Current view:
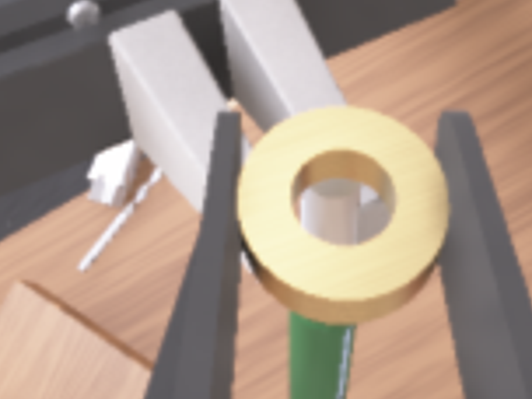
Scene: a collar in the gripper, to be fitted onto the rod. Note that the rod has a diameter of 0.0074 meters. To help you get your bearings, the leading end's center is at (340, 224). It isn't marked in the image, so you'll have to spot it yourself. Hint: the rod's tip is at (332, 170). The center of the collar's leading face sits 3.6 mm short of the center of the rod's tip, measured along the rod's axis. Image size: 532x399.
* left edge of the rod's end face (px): (302, 168)
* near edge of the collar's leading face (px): (333, 324)
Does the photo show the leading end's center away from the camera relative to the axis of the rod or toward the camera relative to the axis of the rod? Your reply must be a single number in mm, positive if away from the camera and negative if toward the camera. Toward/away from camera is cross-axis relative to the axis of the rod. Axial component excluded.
-8.8
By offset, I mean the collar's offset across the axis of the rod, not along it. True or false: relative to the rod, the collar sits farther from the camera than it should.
False
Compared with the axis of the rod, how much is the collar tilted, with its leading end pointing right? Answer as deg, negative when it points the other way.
0
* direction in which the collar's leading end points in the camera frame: [0.00, 0.68, 0.73]
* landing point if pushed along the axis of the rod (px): (339, 239)
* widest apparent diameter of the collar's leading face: 202 px
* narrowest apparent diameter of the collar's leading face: 186 px
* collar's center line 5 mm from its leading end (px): (342, 202)
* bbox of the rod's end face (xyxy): [302, 144, 363, 198]
